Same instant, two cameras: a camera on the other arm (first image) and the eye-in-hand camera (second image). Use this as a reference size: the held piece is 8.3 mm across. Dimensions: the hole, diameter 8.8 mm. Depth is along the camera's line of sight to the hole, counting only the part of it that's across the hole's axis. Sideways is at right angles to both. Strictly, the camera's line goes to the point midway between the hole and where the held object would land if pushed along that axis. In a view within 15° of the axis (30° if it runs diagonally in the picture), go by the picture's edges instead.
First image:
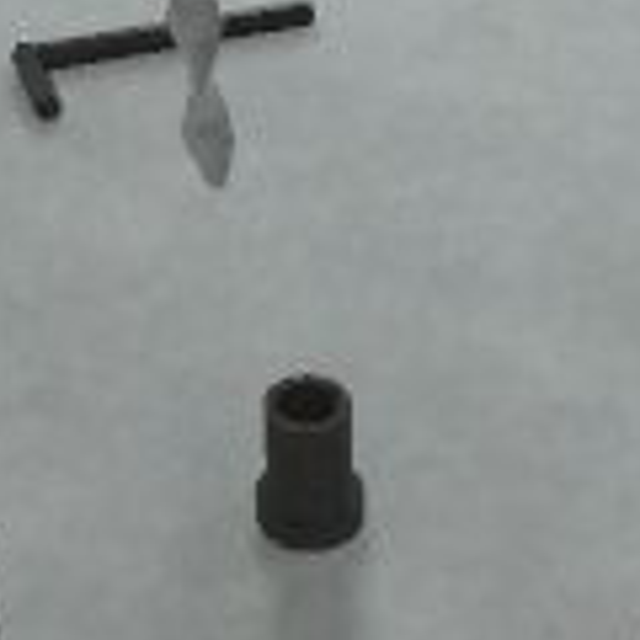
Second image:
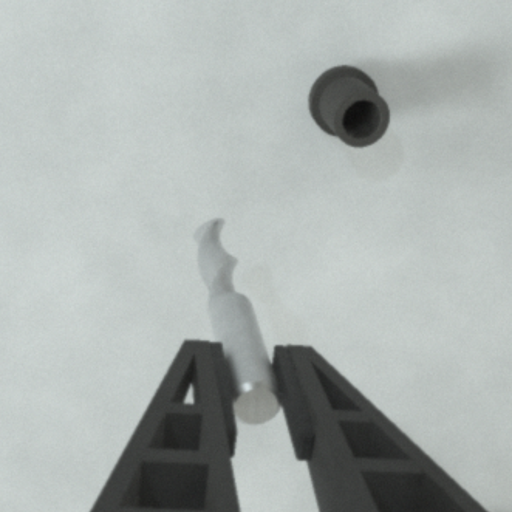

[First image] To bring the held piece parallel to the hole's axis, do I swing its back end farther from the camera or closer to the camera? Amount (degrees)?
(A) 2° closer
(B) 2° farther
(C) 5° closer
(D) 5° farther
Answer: B
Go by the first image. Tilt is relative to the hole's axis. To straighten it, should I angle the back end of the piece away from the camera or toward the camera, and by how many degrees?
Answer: Away from the camera, 2 degrees
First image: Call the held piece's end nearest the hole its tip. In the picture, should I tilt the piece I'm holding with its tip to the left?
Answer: Yes
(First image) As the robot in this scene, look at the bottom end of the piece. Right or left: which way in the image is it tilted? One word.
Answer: right
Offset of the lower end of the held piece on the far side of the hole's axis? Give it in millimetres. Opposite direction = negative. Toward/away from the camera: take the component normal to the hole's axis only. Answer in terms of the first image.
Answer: 39.7
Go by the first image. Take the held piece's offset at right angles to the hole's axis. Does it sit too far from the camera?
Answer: Yes.
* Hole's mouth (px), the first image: (307, 402)
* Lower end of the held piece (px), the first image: (213, 176)
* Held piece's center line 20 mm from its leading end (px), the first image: (199, 70)
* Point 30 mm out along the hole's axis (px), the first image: (303, 234)
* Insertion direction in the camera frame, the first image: [-0.05, 0.89, 0.45]
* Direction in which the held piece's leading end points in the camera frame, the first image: [0.01, 0.87, 0.49]
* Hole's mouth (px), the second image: (362, 119)
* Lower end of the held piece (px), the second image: (208, 229)
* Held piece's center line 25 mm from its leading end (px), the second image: (221, 278)
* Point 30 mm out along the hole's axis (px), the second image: (396, 153)
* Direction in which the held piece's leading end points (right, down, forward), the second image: [-0.07, -0.50, 0.86]
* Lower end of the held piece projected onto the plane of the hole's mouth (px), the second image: (204, 208)
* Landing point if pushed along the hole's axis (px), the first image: (217, 251)
